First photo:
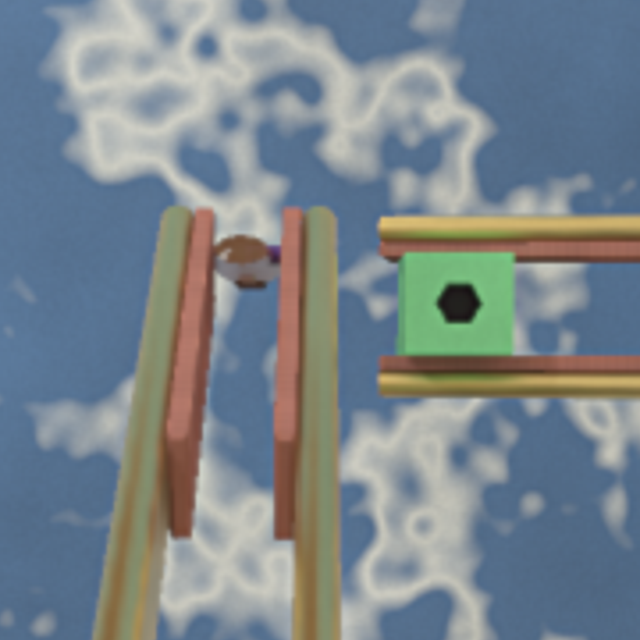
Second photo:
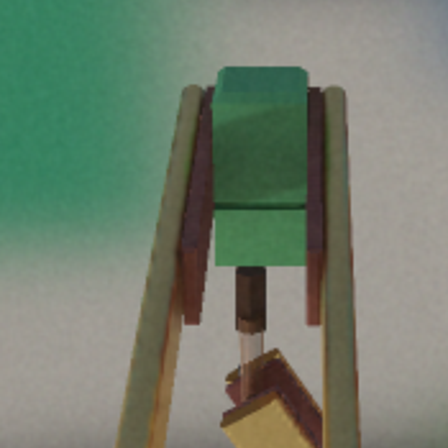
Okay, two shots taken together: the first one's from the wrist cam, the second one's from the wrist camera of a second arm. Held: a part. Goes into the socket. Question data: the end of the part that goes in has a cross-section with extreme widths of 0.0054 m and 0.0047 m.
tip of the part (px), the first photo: (252, 269)
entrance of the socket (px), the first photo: (459, 303)
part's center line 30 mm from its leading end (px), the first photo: (241, 250)
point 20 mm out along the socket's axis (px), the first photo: (472, 295)
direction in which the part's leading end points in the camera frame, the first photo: [0.00, 0.03, 1.00]
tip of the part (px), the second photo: (250, 269)
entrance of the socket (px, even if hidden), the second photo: (262, 245)
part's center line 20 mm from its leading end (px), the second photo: (251, 380)
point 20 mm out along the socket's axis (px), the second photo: (263, 372)
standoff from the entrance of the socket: 0.016 m
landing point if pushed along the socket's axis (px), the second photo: (249, 177)
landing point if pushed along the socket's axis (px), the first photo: (256, 277)
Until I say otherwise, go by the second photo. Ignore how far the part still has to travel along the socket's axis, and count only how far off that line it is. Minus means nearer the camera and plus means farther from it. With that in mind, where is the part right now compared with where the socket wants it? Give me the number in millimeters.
+24 mm
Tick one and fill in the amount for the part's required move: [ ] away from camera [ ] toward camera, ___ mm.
Toward camera, 24 mm
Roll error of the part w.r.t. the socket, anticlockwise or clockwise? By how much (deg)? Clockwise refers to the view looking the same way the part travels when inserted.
0 deg
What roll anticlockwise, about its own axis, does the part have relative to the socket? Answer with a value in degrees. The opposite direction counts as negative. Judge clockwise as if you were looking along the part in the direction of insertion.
0
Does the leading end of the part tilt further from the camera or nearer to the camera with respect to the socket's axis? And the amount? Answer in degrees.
0 deg
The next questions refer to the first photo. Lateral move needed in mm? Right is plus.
24 mm
